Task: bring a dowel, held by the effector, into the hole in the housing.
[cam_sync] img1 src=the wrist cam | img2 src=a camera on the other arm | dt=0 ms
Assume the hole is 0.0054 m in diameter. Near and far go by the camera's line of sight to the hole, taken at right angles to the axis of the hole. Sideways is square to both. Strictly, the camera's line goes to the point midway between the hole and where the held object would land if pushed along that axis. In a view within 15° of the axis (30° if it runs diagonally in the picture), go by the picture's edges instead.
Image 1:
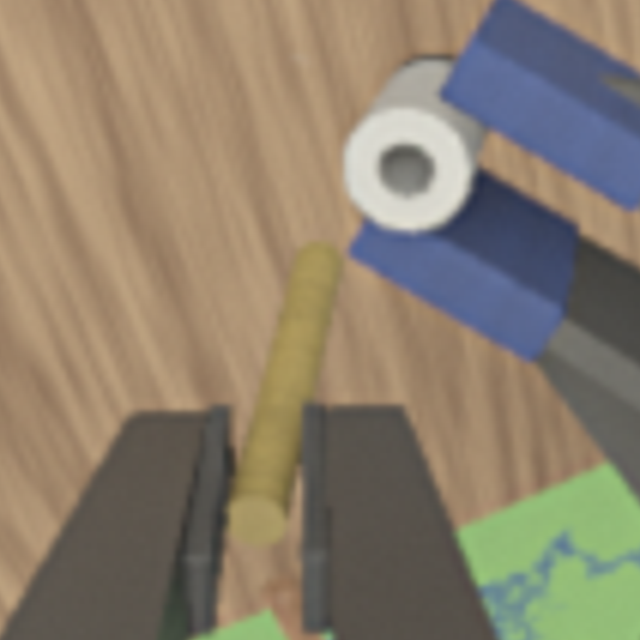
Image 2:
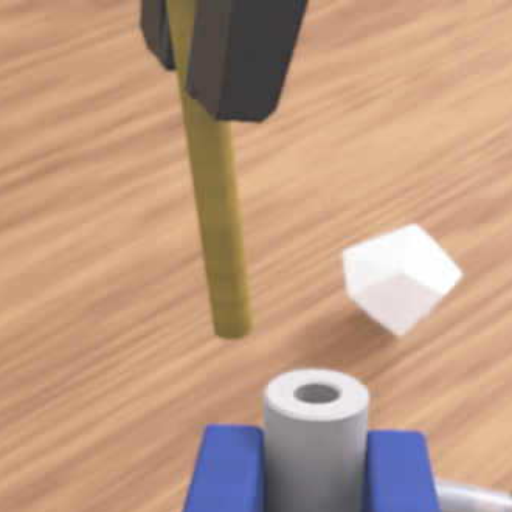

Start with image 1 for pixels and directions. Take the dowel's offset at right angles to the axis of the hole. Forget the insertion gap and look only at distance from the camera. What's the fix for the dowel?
Move it toward the camera.
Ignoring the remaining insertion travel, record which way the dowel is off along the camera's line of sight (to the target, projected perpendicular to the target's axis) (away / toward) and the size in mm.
Away, 10 mm
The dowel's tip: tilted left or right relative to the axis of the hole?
left
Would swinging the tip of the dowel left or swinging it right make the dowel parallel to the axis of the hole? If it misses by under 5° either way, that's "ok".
right
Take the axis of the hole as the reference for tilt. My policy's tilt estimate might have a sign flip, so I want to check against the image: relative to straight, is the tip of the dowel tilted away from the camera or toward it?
The tip is tilted toward the camera.
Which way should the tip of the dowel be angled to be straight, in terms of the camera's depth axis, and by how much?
Away from the camera, 5°
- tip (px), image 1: (318, 262)
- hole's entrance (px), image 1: (405, 171)
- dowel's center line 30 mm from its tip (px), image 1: (271, 458)
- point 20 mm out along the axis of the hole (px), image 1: (366, 247)
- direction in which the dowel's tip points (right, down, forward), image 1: [0.14, -0.52, 0.84]
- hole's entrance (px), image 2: (316, 391)
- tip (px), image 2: (233, 329)
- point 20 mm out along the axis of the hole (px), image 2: (322, 220)
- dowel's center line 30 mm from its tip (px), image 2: (198, 53)
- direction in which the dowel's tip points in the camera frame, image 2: [0.05, 0.81, 0.59]
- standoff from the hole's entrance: 6 mm
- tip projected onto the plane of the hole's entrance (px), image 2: (234, 377)
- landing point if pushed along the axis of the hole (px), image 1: (332, 239)
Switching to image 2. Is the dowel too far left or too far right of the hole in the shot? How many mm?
Left, 9 mm
